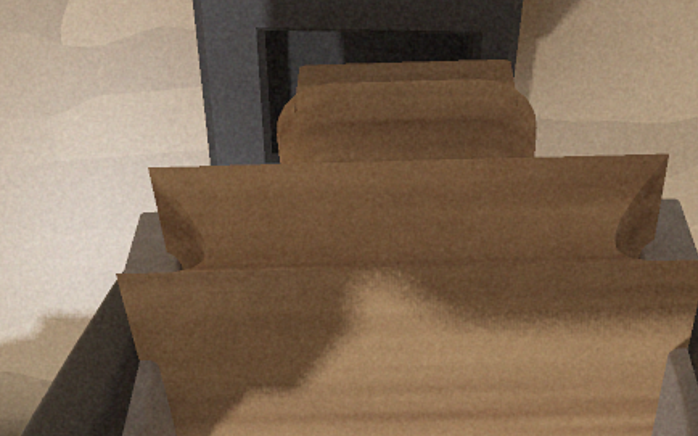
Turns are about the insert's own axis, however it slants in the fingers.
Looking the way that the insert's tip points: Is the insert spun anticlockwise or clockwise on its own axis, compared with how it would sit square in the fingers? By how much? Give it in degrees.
0°
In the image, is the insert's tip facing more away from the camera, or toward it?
away
